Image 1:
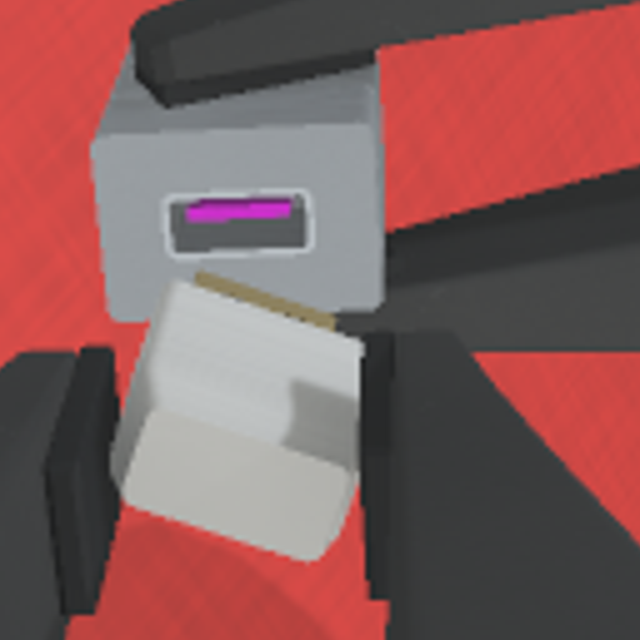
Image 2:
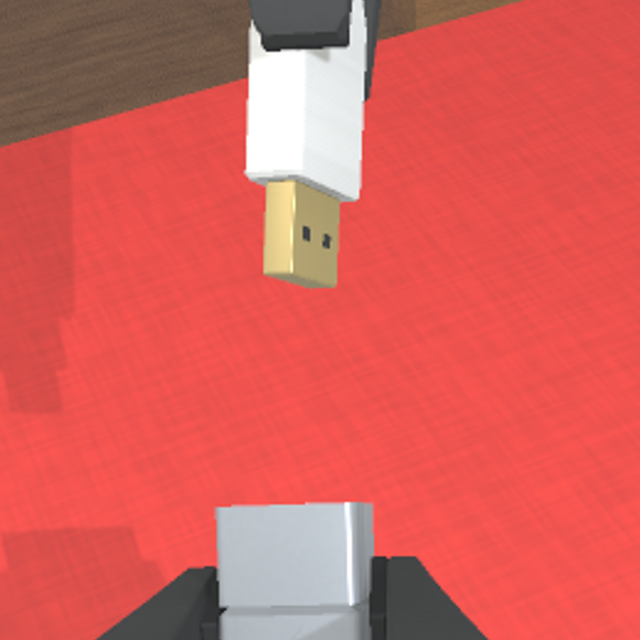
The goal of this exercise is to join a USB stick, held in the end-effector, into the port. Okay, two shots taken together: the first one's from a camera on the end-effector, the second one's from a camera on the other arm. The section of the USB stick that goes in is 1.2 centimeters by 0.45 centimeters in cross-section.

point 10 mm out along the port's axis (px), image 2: (296, 432)
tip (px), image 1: (258, 316)
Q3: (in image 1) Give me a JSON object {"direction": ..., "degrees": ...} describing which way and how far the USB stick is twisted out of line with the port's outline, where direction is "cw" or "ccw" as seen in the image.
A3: {"direction": "cw", "degrees": 23}
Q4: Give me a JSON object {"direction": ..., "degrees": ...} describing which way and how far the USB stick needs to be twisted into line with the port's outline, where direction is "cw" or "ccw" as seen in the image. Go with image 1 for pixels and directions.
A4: {"direction": "ccw", "degrees": 23}
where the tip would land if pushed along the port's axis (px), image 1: (275, 203)
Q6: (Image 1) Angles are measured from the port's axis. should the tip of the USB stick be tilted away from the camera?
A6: no
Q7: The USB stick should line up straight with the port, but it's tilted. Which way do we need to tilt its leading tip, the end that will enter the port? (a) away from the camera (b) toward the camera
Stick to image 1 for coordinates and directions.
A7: b
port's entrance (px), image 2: (298, 504)
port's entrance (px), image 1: (238, 224)
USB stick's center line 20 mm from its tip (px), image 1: (248, 391)
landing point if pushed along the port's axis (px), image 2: (308, 504)
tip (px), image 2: (300, 281)
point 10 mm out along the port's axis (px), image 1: (232, 259)
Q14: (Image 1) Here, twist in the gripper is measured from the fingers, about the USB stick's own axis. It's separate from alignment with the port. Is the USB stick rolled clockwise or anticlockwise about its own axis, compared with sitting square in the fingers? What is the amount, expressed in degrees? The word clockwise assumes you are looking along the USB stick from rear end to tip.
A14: clockwise, 23 degrees
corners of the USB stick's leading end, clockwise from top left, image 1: (197, 268), (337, 315), (319, 364), (180, 318)
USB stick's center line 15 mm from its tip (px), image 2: (304, 167)
